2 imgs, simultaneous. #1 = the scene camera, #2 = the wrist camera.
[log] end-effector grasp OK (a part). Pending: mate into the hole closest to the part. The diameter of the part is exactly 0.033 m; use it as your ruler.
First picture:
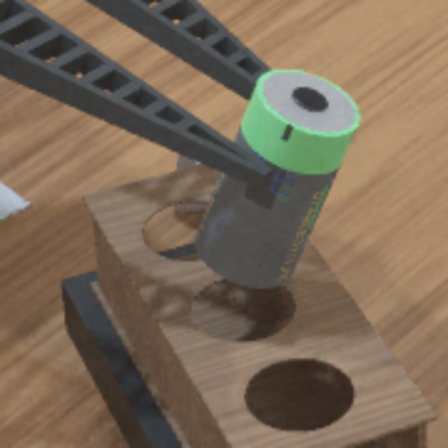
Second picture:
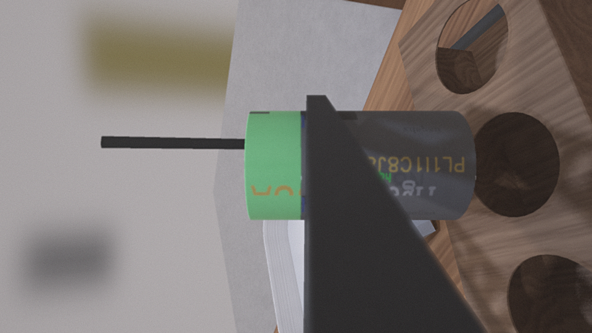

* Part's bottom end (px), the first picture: [244, 254]
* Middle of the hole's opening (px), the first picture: [243, 306]
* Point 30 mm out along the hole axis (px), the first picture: [239, 231]
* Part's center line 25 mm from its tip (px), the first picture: [270, 193]
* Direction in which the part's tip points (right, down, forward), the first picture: [-0.36, 0.79, 0.49]
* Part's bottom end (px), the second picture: [451, 165]
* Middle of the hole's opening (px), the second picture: [505, 164]
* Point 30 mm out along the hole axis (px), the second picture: [429, 165]
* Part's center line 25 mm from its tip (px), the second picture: [369, 165]
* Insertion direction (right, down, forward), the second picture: [0.93, -0.01, 0.36]
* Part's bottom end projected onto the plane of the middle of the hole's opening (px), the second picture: [502, 165]
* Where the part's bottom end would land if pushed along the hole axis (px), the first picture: [246, 305]

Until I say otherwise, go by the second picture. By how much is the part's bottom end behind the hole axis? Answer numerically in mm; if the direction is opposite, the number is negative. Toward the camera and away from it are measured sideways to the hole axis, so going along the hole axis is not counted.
1.1

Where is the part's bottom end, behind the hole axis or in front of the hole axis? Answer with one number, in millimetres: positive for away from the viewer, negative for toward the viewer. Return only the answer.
1.1

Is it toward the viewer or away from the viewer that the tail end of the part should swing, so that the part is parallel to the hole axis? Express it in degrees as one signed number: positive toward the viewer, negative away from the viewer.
21

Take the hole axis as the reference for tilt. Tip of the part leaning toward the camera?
Yes

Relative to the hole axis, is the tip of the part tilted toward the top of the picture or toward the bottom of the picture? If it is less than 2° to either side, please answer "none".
none

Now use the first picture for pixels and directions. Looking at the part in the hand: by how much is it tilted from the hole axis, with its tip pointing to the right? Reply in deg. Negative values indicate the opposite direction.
-21

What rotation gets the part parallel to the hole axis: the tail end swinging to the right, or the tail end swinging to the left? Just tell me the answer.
Left
